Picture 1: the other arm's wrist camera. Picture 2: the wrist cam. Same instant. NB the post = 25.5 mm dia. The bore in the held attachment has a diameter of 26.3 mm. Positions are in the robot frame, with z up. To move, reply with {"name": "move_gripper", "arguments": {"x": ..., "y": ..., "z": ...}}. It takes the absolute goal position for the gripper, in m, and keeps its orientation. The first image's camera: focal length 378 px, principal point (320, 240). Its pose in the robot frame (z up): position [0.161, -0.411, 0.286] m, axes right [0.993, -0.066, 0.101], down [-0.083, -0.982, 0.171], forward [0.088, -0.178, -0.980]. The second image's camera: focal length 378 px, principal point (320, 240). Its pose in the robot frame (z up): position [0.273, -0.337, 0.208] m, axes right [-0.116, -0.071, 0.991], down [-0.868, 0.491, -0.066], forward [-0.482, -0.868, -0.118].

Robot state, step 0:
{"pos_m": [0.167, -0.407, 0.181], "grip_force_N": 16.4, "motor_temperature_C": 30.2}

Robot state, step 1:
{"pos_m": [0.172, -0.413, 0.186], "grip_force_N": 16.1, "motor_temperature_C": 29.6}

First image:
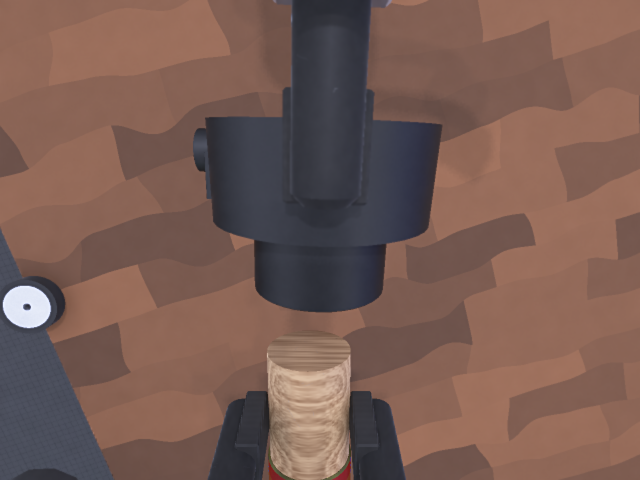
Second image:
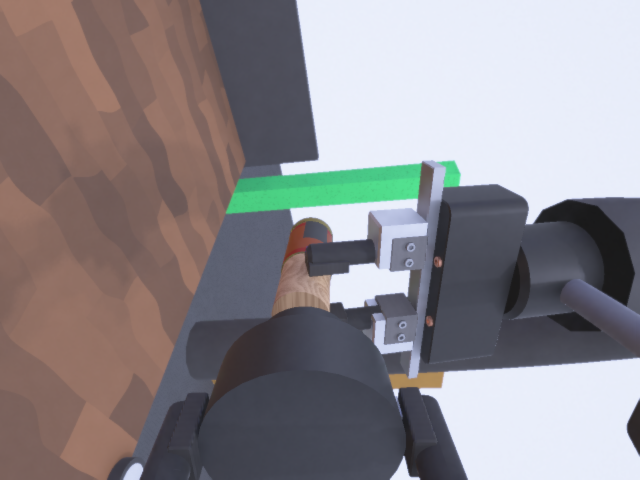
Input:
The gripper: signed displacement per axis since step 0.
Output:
[0.005, -0.006, 0.005]
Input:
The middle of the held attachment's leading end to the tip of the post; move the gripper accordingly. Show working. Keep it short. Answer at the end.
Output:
Now at [0.172, -0.413, 0.186]
Move by [-0.004, -0.022, -0.005]
x: 0.172 - 0.004 = 0.168
y: -0.413 - 0.022 = -0.435
z: 0.186 - 0.005 = 0.181
=> {"name": "move_gripper", "arguments": {"x": 0.168, "y": -0.435, "z": 0.181}}
